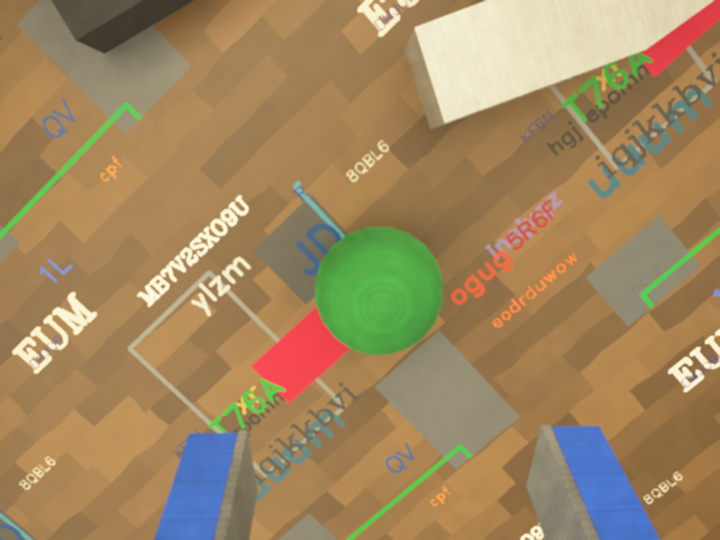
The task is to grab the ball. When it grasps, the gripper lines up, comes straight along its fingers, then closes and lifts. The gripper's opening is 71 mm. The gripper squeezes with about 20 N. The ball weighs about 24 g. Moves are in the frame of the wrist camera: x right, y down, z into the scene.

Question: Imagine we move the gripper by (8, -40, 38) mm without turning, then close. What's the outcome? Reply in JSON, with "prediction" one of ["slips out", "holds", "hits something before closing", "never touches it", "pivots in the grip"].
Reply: {"prediction": "holds"}
